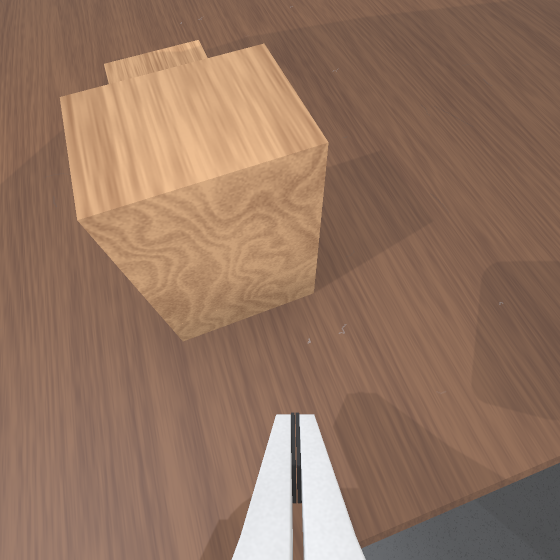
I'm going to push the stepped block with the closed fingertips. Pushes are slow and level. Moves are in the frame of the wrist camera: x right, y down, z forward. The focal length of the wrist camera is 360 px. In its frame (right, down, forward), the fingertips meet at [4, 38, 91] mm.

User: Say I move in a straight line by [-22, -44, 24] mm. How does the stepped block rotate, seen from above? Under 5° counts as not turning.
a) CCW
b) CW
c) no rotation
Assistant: c

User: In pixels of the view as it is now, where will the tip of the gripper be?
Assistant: [222, 262]
